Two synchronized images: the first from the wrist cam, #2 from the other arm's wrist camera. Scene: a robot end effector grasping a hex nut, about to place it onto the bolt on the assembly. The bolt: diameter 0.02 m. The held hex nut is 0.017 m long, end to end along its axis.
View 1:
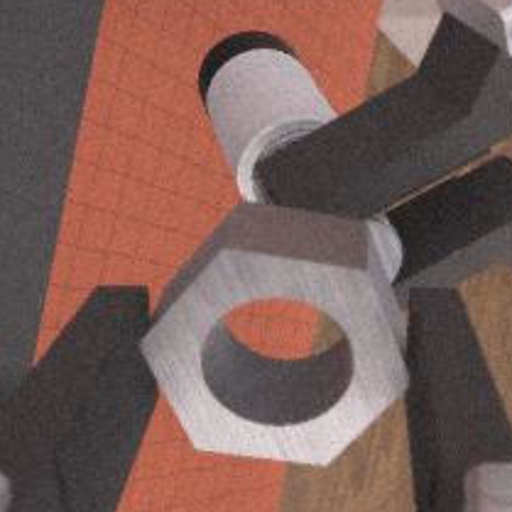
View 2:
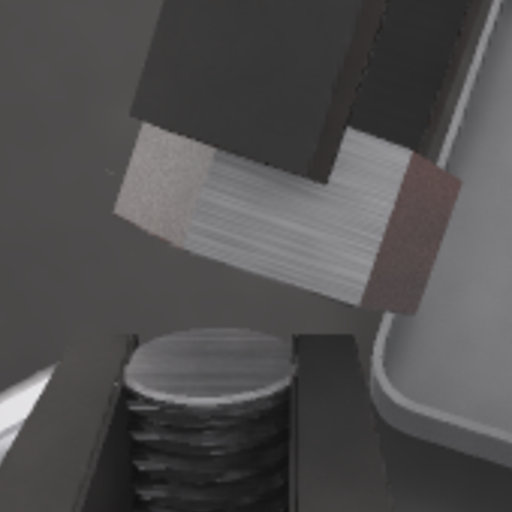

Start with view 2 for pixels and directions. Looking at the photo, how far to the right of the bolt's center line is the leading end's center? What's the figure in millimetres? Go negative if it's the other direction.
6.2
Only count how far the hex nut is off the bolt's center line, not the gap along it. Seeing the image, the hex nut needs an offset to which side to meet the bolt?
The left
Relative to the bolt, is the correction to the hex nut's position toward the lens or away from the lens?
Toward the lens
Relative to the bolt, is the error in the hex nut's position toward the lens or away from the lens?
Away from the lens
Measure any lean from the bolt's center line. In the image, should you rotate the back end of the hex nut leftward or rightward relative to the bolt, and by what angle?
Leftward, 19°
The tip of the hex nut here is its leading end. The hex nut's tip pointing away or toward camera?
toward
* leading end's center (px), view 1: [287, 303]
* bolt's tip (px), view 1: [351, 269]
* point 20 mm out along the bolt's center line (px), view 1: [394, 351]
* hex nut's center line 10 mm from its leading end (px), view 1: [282, 337]
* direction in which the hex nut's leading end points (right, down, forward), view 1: [-0.06, -0.40, 0.92]
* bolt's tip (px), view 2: [213, 360]
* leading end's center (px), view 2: [268, 266]
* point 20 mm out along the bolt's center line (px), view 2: [208, 176]
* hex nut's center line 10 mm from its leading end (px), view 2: [295, 185]
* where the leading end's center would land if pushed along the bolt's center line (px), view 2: [268, 320]
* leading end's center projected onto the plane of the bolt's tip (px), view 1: [276, 276]
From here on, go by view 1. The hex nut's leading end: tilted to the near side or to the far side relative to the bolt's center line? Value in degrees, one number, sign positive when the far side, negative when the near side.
19
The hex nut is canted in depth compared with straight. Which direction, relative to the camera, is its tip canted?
Away from the camera
